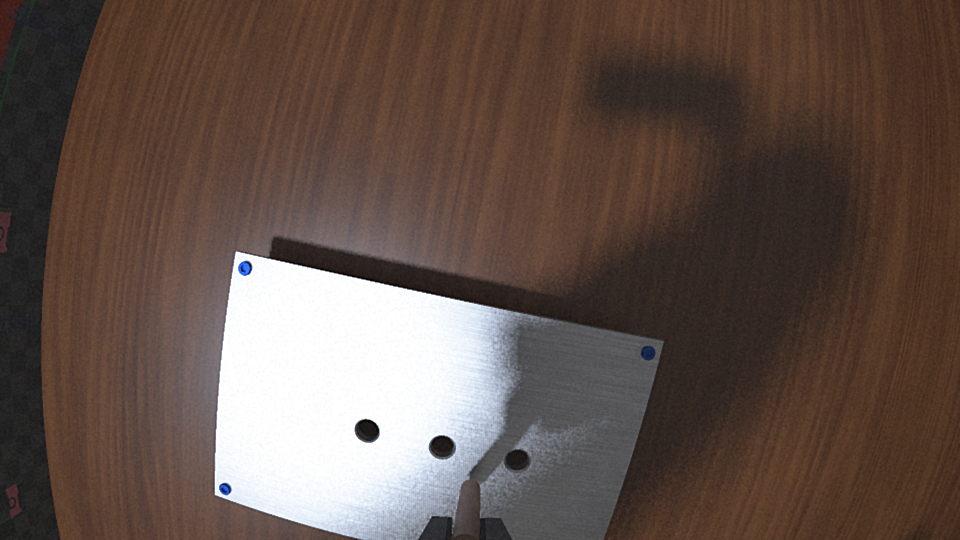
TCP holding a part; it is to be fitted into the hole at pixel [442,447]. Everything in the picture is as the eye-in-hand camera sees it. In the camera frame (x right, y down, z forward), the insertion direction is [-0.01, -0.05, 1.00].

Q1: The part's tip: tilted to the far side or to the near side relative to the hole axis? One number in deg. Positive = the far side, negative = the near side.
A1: 15

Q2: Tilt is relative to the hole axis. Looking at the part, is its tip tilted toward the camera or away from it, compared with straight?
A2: away

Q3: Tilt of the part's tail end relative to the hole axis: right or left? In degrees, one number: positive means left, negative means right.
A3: 2

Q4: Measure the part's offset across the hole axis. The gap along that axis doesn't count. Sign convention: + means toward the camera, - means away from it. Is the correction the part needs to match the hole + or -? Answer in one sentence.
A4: The correction is +.

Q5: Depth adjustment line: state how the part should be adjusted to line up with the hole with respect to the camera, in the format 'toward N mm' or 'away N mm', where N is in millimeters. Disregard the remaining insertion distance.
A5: toward 13 mm
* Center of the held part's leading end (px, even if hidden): (470, 488)
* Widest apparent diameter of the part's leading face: 17 px
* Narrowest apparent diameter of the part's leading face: 16 px
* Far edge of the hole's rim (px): (441, 458)
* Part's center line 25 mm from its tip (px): (468, 505)
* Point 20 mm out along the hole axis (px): (438, 469)
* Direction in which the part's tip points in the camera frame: [0.00, 0.21, 0.98]
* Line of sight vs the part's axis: 13°
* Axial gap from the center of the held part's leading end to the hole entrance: 7 mm
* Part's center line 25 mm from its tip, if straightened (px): (470, 522)
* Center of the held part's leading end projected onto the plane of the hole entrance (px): (470, 479)
